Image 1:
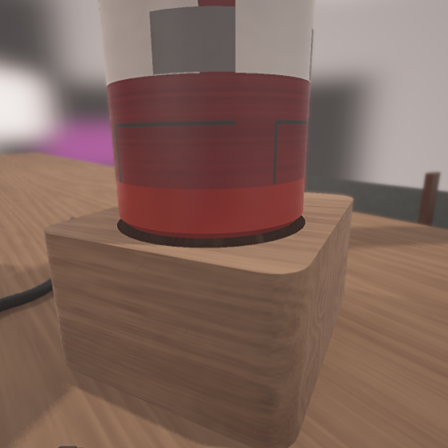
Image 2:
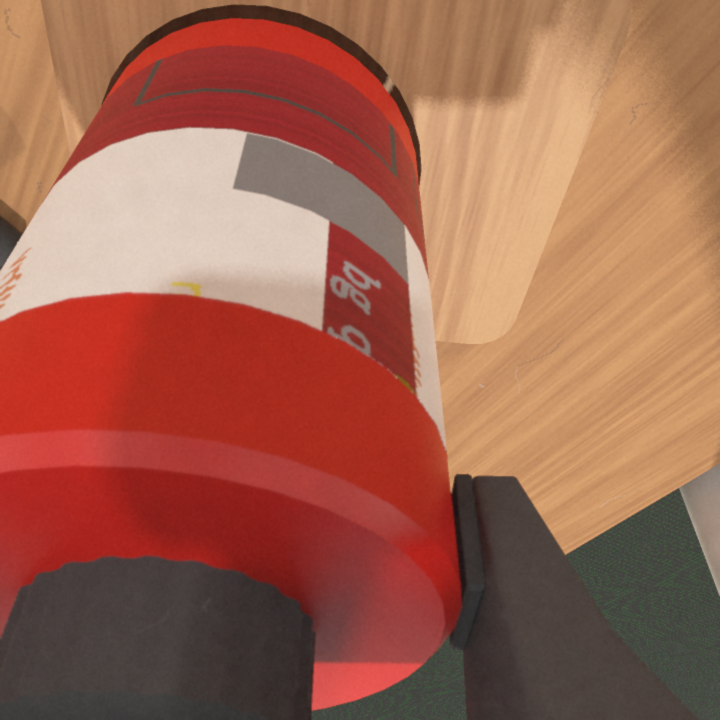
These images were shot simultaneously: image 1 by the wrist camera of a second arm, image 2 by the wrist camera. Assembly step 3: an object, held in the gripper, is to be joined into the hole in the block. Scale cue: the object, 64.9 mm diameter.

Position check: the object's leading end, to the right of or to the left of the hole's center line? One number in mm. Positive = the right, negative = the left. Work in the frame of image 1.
0.0
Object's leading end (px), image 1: x=211, y=212
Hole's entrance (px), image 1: x=211, y=217
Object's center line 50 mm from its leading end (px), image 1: x=208, y=62
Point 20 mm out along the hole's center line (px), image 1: x=210, y=162
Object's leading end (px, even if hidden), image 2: x=261, y=179
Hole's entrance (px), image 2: x=262, y=175
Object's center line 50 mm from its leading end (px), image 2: x=227, y=346
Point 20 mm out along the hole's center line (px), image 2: x=251, y=229
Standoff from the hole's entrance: 1.8 mm
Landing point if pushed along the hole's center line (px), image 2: x=262, y=175
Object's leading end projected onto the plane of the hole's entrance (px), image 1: x=211, y=217
